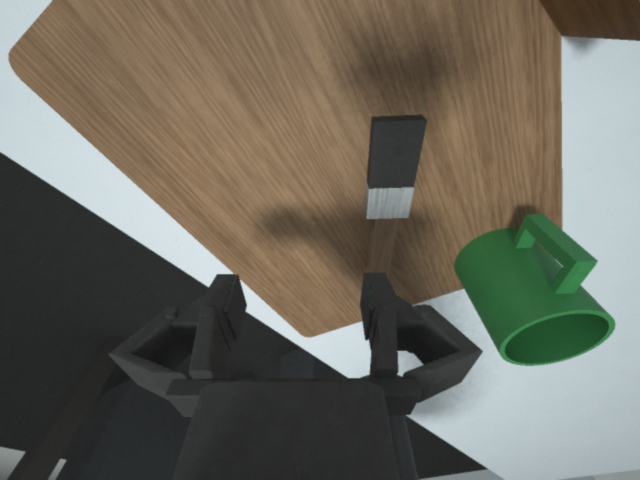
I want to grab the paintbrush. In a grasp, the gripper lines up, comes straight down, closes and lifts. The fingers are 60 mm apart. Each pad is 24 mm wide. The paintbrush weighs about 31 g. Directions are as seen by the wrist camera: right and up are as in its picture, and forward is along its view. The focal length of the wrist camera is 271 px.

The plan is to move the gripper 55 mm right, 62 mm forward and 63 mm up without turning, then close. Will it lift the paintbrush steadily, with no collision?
Yes

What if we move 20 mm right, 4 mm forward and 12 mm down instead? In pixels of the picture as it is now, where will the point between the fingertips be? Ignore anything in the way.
[341, 312]

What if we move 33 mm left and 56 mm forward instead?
[260, 275]

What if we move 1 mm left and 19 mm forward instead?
[302, 283]

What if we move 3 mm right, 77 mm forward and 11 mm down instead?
[312, 286]
